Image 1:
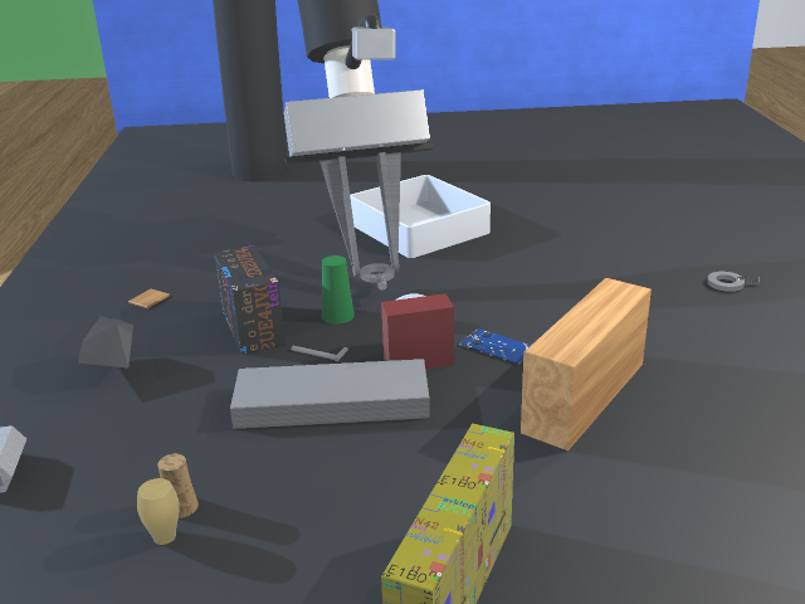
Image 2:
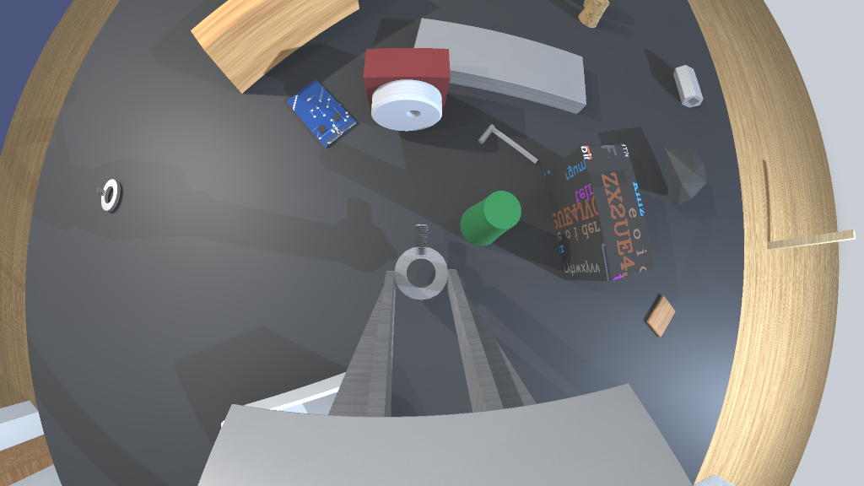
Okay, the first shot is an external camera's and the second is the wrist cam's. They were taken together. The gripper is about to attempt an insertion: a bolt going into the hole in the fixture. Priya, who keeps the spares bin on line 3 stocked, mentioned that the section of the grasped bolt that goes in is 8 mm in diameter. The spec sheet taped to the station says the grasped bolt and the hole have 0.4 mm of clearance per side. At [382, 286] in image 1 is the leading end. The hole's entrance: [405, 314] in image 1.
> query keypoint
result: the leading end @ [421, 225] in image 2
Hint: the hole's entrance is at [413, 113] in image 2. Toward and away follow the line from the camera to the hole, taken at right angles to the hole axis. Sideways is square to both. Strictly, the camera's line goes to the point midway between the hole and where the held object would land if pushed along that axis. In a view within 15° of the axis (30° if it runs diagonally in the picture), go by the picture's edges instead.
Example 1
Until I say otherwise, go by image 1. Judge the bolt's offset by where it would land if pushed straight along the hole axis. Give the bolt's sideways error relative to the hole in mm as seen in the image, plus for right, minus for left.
-7 mm
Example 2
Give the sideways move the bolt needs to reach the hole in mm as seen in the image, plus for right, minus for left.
+7 mm
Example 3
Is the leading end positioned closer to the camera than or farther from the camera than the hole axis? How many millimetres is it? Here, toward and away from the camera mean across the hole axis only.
6 mm farther
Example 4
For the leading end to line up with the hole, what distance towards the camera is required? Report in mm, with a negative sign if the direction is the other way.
6
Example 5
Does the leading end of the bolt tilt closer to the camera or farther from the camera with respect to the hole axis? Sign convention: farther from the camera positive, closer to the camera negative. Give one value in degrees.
-2
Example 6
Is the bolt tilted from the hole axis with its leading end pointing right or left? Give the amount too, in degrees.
1 degree left
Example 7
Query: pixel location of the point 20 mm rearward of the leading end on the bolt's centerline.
[378, 276]
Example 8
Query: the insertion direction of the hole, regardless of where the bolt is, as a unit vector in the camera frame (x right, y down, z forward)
[0.22, 0.45, -0.87]
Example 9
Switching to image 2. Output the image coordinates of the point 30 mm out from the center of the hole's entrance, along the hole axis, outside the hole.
[413, 157]
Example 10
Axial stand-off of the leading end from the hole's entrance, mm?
70 mm
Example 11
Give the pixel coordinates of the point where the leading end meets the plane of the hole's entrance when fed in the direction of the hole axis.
[420, 119]
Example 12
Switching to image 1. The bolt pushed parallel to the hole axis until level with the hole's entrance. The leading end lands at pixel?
[399, 324]
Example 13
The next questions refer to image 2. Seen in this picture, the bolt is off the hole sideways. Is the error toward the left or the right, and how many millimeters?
Toward the right, 4 mm
